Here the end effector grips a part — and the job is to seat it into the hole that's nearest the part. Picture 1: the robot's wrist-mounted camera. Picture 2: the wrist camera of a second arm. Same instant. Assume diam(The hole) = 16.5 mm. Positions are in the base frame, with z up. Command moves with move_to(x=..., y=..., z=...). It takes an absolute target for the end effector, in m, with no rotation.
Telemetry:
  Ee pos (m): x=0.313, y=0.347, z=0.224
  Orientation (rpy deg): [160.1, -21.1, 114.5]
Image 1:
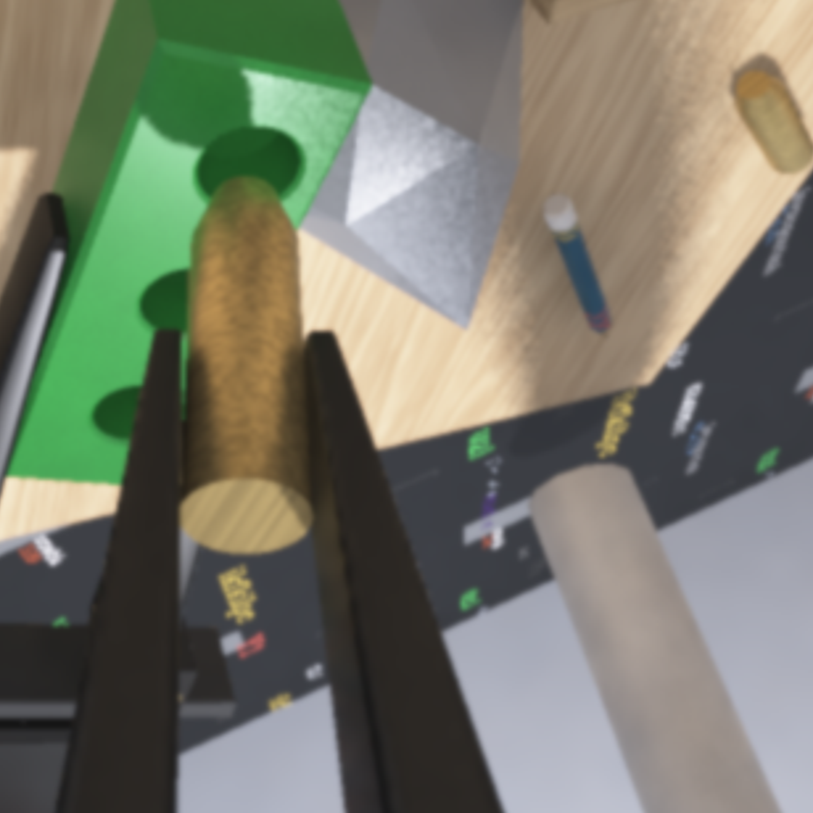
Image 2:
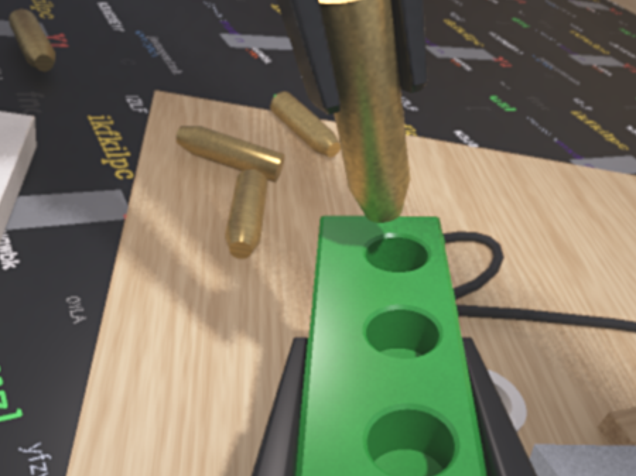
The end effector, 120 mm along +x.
move_to(x=0.433, y=0.347, z=0.224)
